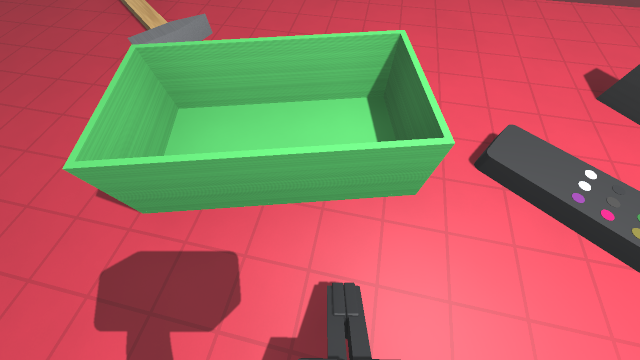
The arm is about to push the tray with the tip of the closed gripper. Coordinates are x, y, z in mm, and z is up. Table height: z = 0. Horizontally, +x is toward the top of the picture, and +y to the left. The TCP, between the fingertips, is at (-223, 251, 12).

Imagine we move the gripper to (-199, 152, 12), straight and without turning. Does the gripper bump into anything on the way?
No
